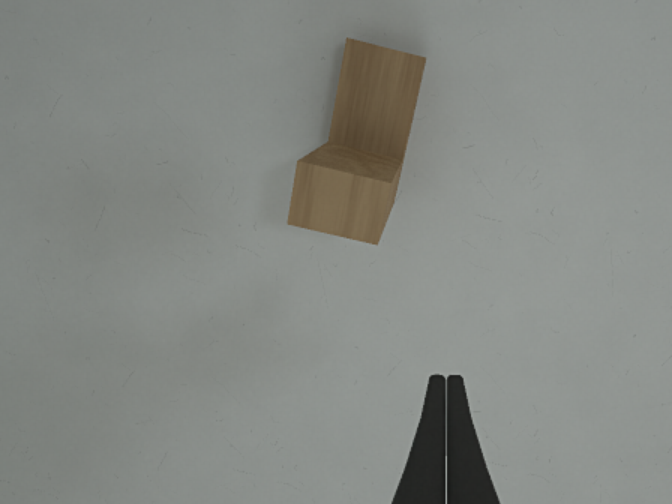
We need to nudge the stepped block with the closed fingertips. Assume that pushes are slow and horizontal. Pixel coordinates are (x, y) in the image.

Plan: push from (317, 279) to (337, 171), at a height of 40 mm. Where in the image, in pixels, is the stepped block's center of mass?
(361, 157)

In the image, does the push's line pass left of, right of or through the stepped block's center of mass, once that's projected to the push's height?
Left of it

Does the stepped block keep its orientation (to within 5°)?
No
